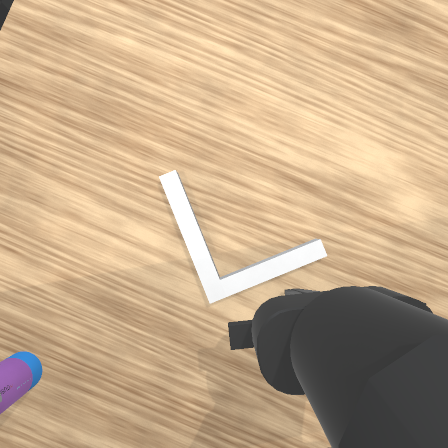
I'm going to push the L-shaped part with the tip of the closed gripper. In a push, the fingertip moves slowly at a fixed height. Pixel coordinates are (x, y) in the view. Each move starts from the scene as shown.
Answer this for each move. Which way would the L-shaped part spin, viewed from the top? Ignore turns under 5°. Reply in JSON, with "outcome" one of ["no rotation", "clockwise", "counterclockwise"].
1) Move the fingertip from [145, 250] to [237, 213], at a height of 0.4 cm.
{"outcome": "clockwise"}
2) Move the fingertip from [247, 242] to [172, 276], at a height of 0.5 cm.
{"outcome": "no rotation"}
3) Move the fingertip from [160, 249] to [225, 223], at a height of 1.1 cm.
{"outcome": "clockwise"}
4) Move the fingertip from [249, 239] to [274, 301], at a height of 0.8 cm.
{"outcome": "clockwise"}
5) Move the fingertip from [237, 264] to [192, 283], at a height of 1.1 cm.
{"outcome": "clockwise"}
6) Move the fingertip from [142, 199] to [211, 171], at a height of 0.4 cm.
{"outcome": "clockwise"}
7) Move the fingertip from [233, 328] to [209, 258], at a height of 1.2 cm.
{"outcome": "clockwise"}
